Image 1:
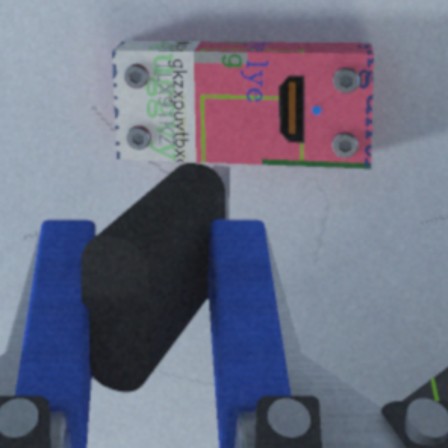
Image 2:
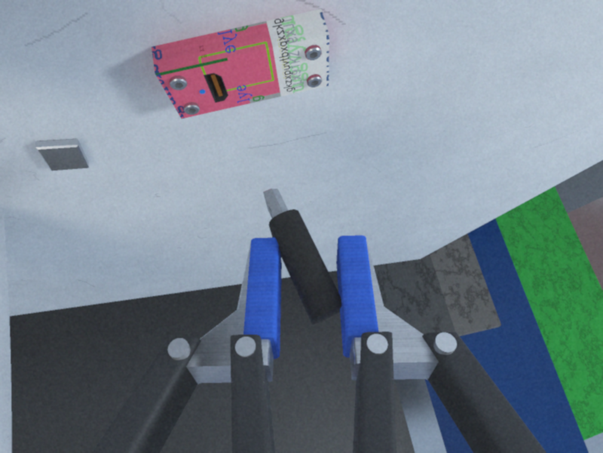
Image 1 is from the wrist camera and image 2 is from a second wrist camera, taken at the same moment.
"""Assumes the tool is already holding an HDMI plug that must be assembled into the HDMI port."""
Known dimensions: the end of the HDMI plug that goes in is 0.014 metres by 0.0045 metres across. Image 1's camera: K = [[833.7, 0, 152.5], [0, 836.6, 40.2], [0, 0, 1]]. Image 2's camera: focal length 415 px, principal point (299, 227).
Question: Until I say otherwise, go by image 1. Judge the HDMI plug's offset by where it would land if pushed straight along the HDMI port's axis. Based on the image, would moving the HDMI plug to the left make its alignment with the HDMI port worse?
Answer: Yes
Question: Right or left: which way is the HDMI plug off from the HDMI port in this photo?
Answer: It's off to the left.
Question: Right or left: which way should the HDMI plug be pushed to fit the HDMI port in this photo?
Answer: It should be pushed to the right.
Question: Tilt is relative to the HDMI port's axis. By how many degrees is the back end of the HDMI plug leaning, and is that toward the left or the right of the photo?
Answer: 12°, toward the left.
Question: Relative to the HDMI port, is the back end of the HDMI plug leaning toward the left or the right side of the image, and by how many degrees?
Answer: Toward the left side, 12 degrees
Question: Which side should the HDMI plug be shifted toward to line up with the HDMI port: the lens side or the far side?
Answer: the lens side
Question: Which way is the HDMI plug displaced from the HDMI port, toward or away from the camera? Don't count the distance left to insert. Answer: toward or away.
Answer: away
